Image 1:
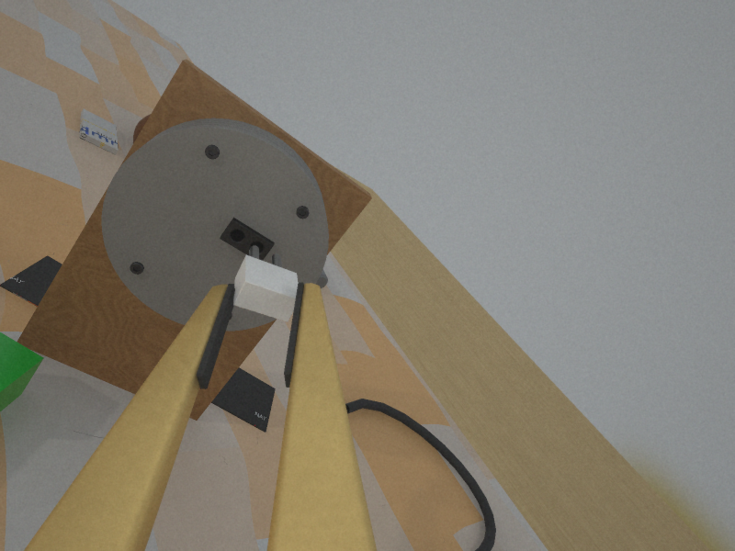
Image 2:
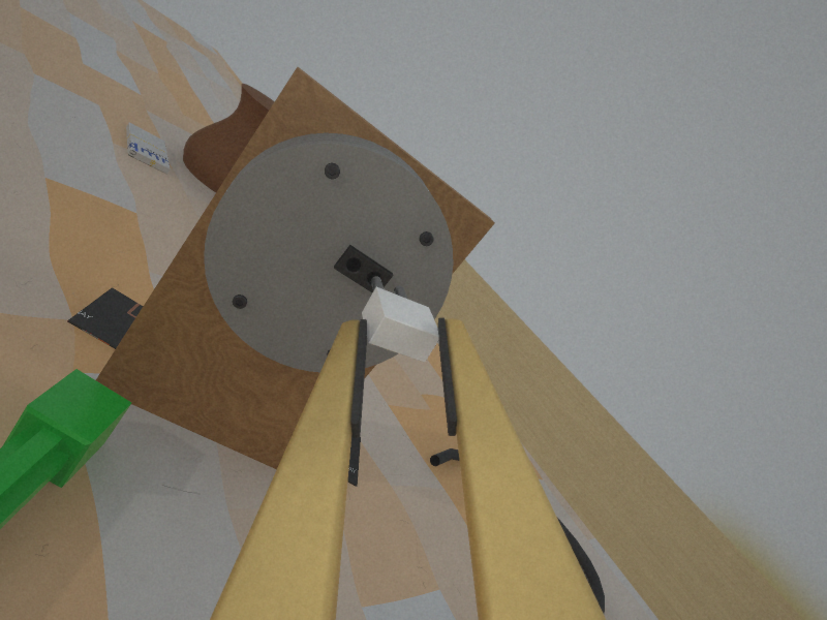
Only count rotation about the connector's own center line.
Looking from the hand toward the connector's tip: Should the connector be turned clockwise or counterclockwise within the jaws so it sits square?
Counterclockwise
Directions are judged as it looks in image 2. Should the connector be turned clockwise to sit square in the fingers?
No
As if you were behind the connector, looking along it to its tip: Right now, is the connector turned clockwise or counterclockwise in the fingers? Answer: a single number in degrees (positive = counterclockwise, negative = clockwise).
-29
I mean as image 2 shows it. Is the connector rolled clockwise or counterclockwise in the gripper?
Clockwise
